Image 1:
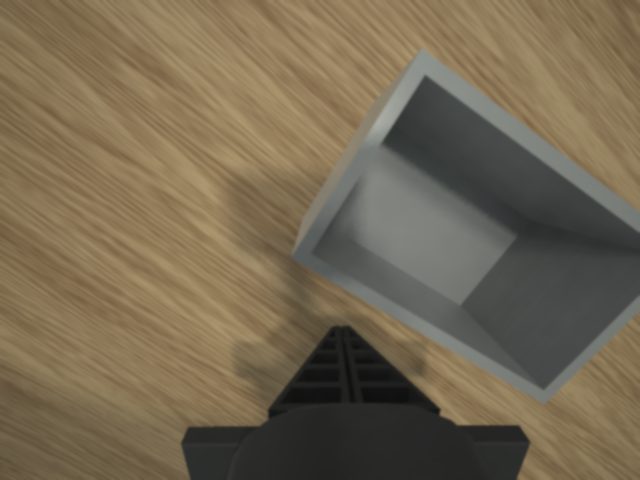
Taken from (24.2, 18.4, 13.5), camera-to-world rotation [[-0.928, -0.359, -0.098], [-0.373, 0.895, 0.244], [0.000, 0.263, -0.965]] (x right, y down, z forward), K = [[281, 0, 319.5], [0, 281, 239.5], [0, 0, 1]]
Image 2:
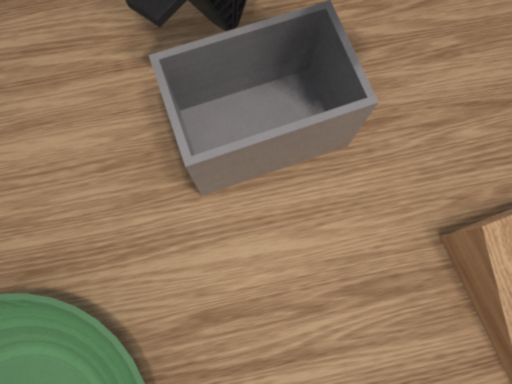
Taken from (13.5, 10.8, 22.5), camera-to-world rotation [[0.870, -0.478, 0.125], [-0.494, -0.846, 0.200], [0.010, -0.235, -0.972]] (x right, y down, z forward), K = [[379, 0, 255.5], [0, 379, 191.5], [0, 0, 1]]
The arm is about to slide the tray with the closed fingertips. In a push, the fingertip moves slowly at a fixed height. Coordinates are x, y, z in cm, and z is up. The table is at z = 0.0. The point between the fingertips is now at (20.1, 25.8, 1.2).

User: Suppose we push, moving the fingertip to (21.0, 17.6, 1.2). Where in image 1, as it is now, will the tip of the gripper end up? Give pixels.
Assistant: (396, 173)

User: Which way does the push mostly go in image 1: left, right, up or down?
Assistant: up

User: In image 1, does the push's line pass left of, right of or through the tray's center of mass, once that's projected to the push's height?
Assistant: Left of it

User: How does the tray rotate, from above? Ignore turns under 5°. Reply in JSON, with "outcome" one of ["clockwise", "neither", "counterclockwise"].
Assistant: {"outcome": "clockwise"}

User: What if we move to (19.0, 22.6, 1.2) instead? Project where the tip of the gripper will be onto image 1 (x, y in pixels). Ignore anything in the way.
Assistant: (389, 289)

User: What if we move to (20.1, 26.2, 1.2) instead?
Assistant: (338, 343)
